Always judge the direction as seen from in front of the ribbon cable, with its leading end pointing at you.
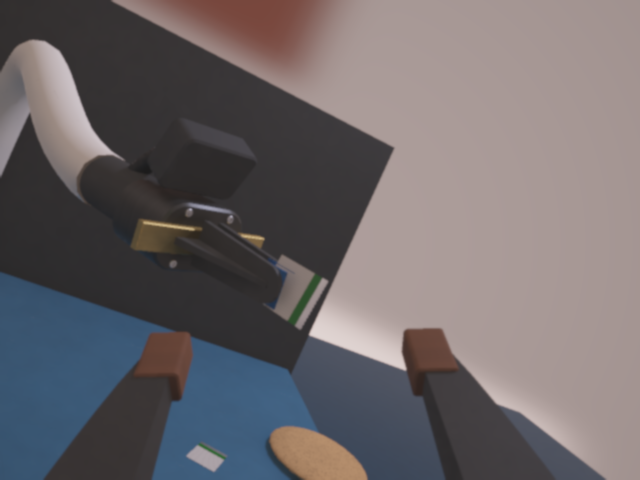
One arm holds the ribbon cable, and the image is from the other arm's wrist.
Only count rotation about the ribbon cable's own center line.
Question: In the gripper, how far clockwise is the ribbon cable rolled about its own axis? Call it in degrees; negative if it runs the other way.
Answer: 16
